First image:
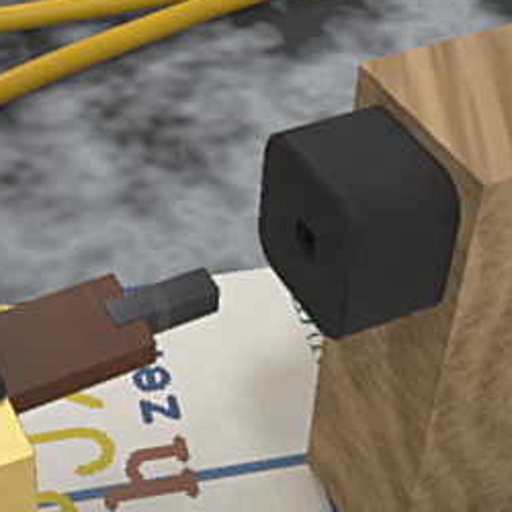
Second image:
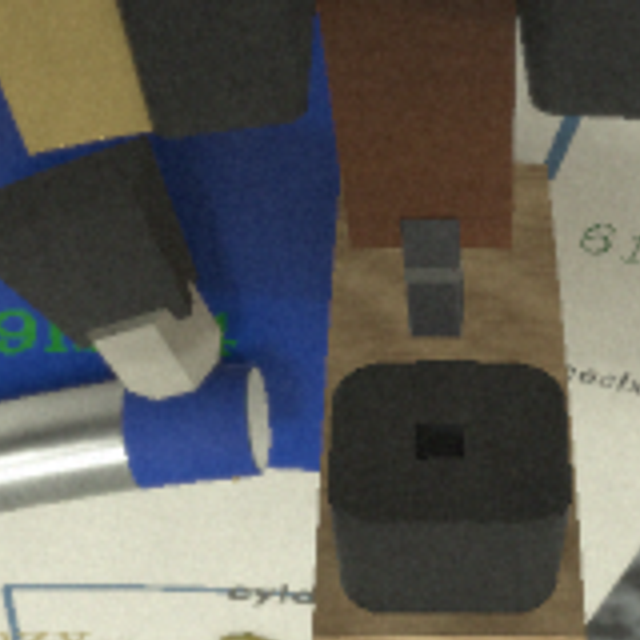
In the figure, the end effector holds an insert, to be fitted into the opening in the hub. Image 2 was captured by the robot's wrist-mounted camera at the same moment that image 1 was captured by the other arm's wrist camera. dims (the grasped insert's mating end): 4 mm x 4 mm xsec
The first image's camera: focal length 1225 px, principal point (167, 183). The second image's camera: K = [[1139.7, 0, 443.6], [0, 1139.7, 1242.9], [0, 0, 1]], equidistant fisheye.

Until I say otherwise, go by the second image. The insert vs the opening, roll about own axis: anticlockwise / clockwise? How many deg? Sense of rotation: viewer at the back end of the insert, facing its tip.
3 deg clockwise

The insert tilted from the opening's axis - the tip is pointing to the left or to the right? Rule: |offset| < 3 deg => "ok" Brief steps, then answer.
Tip at (436, 323)
20 mm back along its center line: (426, 123)
If it were straight, that would be at (436, 124)
The difference has a component of 10.6 px to the left
At about 15.94 px/mm, that's 10.6 / 15.94 = 0.7 mm
Its back end leans asin(0.7 / 20) = 2° that way, so its tip points to the right
So: ok

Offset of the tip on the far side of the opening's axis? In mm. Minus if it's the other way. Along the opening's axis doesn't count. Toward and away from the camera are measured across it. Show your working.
The second image: tip at (436, 323), opening at (438, 441)
The first image: tip at (211, 288), opening at (304, 239)
Let g be the gap along the axis, d the offset away from the second image's camera, and s the offset to the right in the second image
s ≈ -0.1 mm
In the second image it looks 10.0 mm out along the axis: 0.66 g + 0.76 d = 10.0
In the first image it looks 11.6 mm out along the axis: 0.91 g + 0.31 d + 0.28 s = 11.6
Solving: g = 11.8 mm, d = 2.9 mm
So: 2.9

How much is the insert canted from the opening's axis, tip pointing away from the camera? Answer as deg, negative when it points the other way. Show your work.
If it were straight, the insert would be seen about 47° from end-on
It's seen about 48° from end-on
Its back end leans 48 - 47 = 1° further from the camera, so its tip points nearer to the camera
So: -1
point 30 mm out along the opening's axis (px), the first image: (57, 317)
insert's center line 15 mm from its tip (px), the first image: (88, 333)
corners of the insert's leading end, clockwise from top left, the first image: (203, 265), (220, 288), (218, 312), (202, 289)
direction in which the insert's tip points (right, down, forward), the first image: [0.89, -0.29, 0.35]
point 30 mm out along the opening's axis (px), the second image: (438, 168)
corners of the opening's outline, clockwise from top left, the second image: (413, 424), (463, 423), (463, 458), (412, 459)
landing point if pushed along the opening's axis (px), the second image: (437, 416)
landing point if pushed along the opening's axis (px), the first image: (303, 259)
